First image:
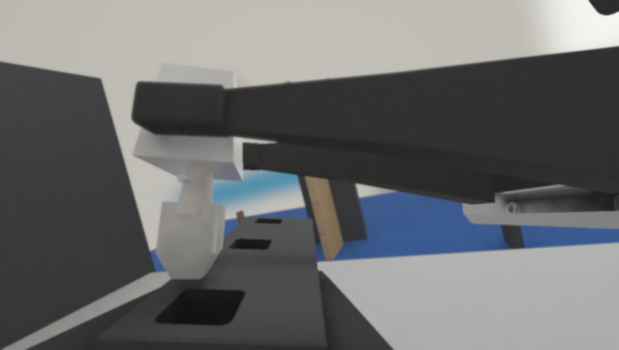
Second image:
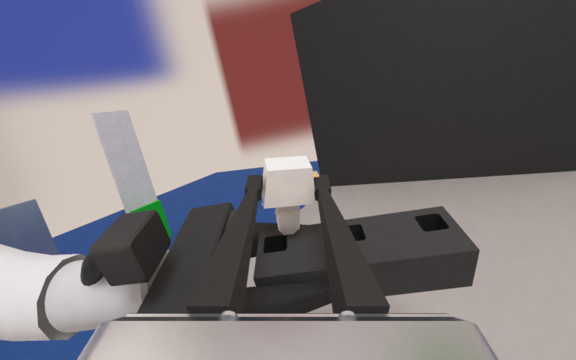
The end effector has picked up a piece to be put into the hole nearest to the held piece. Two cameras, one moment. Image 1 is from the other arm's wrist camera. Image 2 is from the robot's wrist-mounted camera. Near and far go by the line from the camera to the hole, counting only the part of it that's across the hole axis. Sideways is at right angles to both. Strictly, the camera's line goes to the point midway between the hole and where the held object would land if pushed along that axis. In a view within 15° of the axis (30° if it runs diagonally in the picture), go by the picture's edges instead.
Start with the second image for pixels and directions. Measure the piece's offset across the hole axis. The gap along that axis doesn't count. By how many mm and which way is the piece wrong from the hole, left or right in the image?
10.6 mm right

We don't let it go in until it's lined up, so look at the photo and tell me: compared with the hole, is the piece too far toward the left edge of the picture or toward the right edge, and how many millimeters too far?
Toward the right edge, 10.6 mm

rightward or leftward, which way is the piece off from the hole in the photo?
rightward

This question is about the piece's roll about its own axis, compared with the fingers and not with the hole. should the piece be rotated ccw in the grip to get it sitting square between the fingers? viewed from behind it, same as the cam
no

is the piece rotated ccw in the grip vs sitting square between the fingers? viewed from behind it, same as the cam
yes

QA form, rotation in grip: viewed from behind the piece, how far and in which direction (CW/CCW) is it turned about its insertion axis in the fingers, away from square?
9° CCW

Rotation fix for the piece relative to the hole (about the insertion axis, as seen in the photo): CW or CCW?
CW

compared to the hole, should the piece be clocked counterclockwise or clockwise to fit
clockwise

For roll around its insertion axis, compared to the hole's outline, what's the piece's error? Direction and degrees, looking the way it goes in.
Counterclockwise 9°

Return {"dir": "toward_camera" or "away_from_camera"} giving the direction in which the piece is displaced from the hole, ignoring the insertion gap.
{"dir": "away_from_camera"}

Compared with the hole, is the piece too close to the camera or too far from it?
Too far

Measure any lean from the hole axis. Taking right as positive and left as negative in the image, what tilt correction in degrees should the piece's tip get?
10°
